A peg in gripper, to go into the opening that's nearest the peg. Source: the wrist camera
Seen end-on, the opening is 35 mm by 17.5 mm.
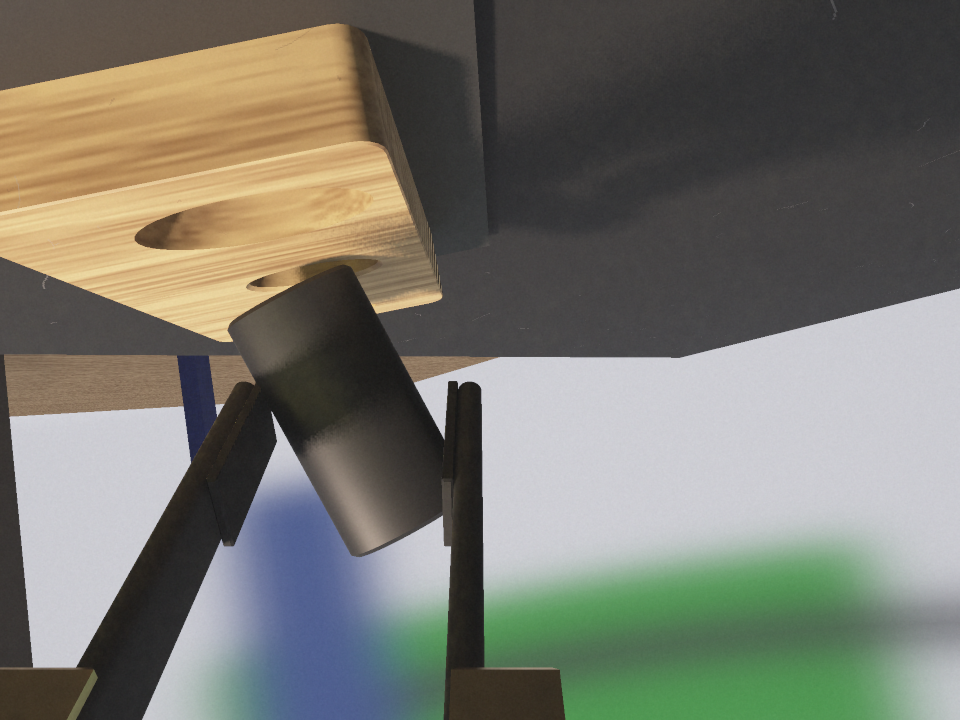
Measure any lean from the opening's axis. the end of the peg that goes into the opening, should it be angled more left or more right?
right
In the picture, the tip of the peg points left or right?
left
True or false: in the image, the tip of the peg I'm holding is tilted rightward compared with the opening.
False
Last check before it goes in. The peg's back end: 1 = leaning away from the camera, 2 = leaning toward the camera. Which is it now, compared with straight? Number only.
1
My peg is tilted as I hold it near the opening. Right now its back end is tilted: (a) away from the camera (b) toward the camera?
a
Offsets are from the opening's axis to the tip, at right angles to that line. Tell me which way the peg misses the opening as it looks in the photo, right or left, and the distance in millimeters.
Left, 7.5 millimeters
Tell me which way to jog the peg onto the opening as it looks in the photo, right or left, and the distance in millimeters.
Right, 7.5 millimeters
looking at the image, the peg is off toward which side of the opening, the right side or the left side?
the left side
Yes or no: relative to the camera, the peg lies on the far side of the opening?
No
